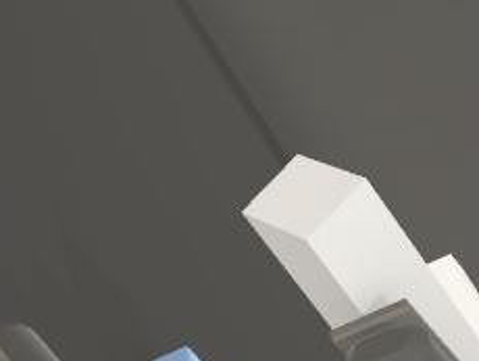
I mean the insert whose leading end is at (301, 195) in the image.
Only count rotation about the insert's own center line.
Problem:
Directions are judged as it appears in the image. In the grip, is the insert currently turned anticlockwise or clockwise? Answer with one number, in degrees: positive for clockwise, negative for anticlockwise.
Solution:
-31

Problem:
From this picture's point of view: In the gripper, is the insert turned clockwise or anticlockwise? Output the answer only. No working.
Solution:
Anticlockwise
